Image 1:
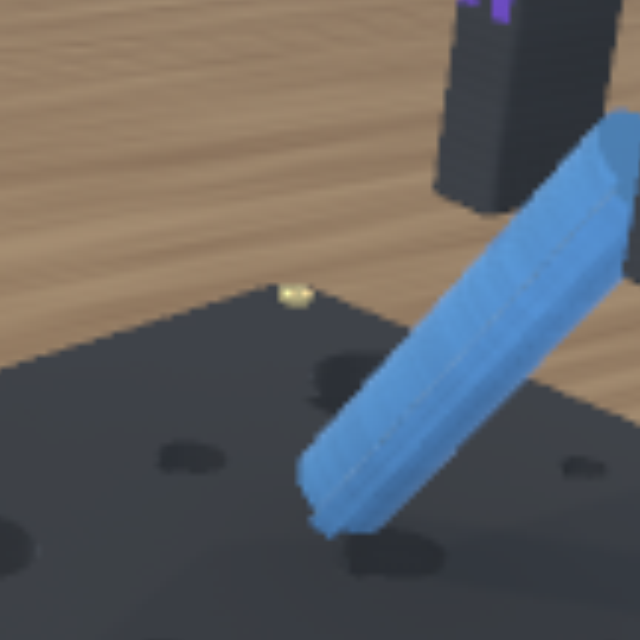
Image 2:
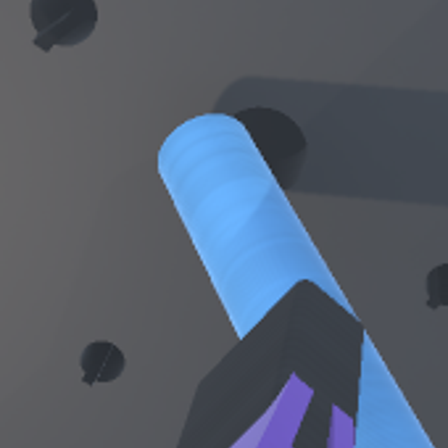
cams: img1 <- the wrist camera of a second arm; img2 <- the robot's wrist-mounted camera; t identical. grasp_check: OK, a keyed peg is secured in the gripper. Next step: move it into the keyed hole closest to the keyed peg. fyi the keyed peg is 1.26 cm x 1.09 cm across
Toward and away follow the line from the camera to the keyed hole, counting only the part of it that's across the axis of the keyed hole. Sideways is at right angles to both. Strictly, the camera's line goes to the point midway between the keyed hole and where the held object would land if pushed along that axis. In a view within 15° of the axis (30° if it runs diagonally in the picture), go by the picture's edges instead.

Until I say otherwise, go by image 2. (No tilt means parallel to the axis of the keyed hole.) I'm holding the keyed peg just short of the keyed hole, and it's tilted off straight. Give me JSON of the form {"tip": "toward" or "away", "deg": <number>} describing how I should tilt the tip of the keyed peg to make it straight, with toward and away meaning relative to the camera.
{"tip": "away", "deg": 9.5}
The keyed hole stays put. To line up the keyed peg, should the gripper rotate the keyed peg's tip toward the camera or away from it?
Rotate the tip 9.5° away from the camera.
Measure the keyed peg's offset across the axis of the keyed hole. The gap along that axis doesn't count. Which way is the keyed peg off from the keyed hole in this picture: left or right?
left
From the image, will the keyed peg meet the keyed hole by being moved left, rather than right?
No
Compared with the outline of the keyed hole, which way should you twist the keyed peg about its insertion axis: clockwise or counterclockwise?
Twist it clockwise.
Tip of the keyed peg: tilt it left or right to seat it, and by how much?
Right by 33.1°
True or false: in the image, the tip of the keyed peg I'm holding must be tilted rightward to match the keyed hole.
True
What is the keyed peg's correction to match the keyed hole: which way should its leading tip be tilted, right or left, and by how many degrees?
Right, 33.1 degrees
